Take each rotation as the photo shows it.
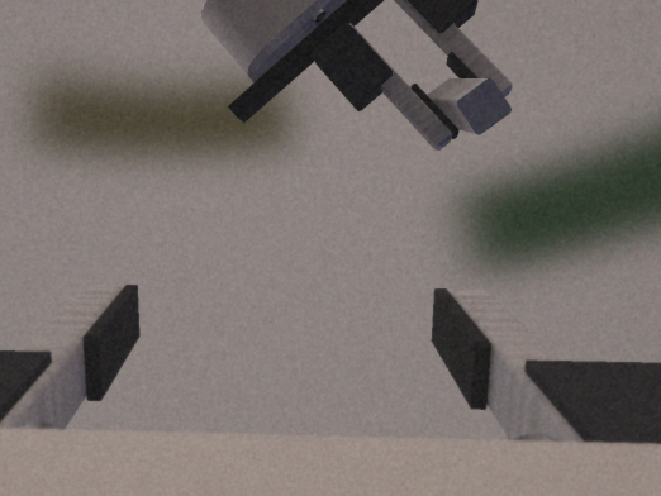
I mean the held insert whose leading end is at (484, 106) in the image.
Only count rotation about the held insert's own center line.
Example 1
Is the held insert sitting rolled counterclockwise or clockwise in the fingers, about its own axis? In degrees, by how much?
4 deg clockwise
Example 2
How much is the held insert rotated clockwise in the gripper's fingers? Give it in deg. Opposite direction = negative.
4
